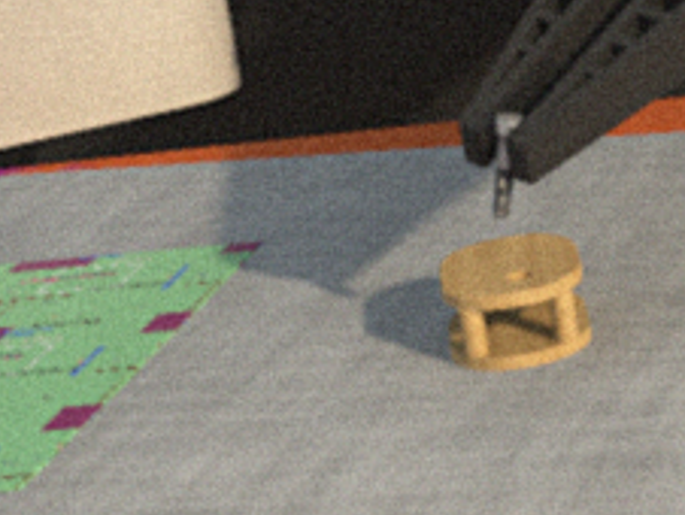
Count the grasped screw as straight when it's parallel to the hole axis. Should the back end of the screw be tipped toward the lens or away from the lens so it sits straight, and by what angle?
Away from the lens, 9°
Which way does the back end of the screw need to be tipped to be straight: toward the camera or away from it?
The back end needs to be tipped away from the camera.
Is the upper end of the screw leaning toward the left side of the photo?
No
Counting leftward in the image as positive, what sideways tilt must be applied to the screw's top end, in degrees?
13°
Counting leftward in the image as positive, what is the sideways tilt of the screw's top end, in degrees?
-13°
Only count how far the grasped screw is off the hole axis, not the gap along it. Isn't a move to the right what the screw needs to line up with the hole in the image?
Yes
